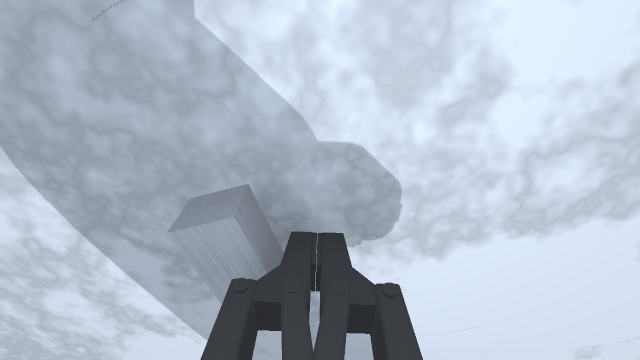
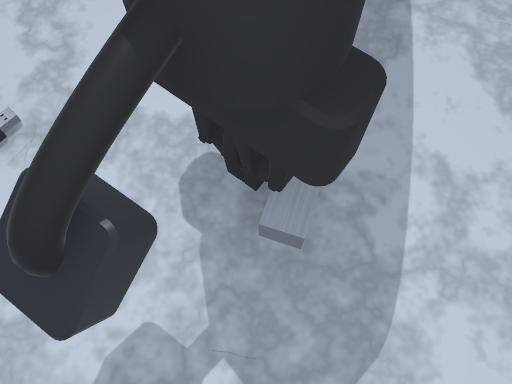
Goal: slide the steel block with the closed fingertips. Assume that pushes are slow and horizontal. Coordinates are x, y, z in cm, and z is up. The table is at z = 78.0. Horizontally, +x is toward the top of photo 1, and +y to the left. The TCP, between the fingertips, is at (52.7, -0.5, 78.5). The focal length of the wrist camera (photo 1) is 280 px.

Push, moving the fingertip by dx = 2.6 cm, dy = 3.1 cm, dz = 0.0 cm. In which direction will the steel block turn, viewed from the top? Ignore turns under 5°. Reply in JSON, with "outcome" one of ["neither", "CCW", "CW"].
{"outcome": "CCW"}
